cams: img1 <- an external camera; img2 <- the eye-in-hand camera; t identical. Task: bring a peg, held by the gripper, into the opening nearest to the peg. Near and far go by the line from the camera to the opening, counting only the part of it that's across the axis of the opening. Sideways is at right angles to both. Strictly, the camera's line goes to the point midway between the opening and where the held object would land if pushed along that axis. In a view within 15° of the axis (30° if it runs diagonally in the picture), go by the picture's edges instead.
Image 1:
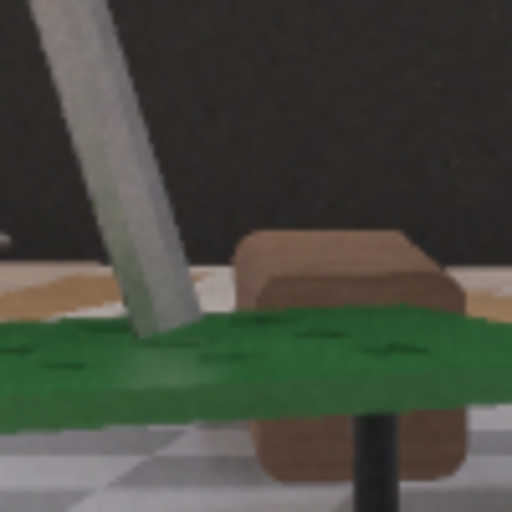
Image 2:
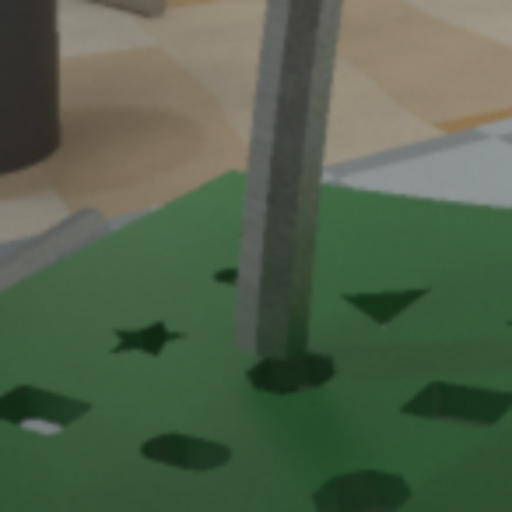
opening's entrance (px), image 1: [168, 342]
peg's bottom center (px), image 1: [169, 328]
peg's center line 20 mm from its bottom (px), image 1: [106, 125]
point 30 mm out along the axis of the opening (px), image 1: [164, 27]
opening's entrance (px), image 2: [292, 371]
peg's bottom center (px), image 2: [270, 346]
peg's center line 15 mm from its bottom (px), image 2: [283, 175]
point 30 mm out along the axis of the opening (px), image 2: [233, 23]
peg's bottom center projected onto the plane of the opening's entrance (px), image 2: [273, 363]
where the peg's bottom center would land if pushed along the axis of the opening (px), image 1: [169, 345]

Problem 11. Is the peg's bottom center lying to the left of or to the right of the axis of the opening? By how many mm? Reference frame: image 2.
1.5 mm left

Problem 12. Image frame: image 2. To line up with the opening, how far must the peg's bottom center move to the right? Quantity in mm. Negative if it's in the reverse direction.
1.5

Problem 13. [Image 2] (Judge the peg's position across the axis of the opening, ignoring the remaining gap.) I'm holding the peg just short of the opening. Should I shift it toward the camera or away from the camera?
I should shift it toward the camera.

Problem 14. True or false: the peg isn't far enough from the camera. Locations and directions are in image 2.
False

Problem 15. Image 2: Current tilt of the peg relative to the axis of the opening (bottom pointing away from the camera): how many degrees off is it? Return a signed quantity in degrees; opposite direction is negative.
-6

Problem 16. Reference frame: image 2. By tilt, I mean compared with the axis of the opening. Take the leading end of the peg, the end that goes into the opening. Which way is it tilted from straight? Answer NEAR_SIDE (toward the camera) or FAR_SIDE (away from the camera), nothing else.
NEAR_SIDE

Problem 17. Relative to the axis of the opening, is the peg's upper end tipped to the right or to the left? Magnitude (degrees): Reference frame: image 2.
15 deg right
